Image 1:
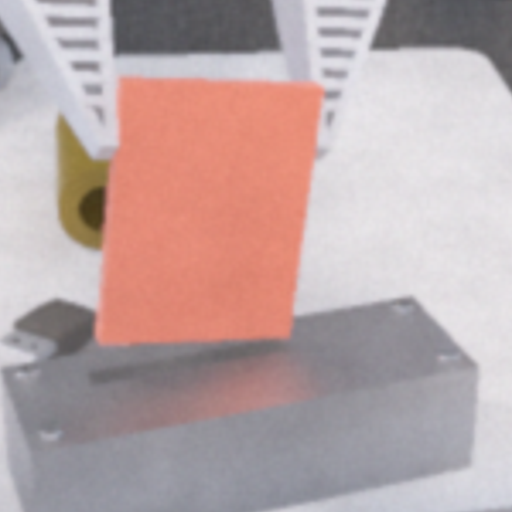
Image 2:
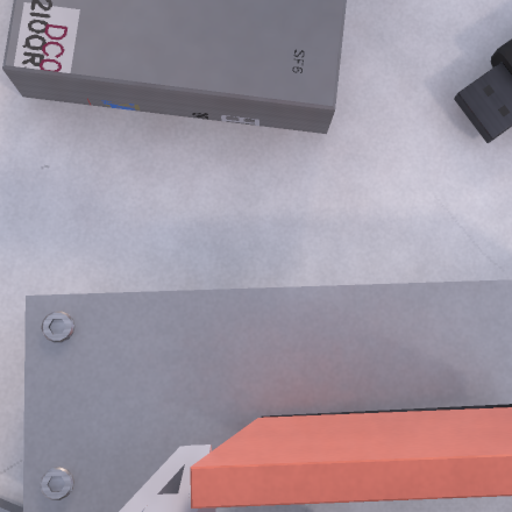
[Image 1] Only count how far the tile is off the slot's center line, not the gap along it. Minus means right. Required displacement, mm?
1.6 mm

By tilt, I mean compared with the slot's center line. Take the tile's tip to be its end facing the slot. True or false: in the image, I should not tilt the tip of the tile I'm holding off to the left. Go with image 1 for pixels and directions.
True

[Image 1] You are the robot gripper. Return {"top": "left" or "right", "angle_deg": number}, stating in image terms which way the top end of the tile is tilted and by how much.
{"top": "right", "angle_deg": 7}

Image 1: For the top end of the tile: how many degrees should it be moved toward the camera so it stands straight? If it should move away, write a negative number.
+5°

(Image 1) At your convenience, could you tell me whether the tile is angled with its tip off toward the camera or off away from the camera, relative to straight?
Toward
